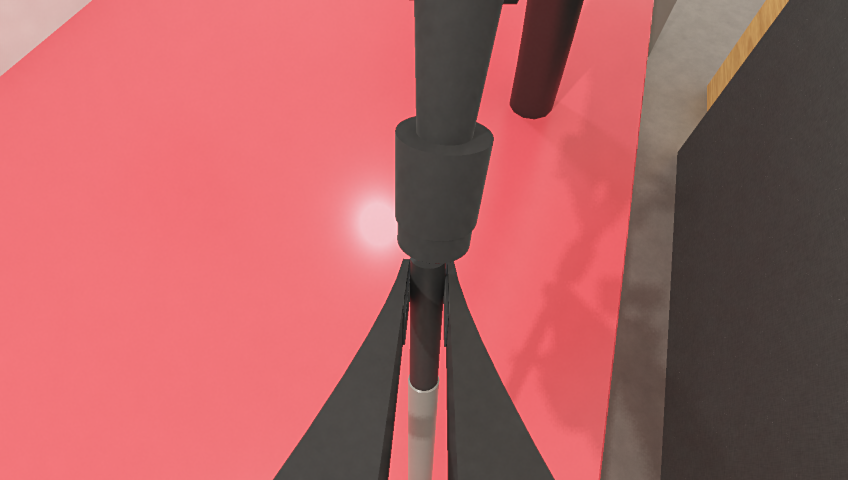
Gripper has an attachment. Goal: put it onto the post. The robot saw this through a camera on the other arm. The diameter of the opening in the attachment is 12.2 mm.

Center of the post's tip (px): (428, 257)
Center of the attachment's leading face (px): (433, 240)
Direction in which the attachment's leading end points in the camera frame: [-0.07, 0.79, 0.61]
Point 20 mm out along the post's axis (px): (430, 203)
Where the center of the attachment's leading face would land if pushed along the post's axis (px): (432, 264)
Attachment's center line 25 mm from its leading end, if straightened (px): (437, 164)
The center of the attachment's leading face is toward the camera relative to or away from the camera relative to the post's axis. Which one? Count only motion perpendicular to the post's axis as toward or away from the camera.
Toward
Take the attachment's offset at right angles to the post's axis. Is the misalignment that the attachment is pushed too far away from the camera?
No
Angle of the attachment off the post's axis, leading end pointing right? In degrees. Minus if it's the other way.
-3
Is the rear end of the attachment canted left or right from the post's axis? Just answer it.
Right
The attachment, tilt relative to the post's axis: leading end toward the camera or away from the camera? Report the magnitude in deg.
Away, 1°
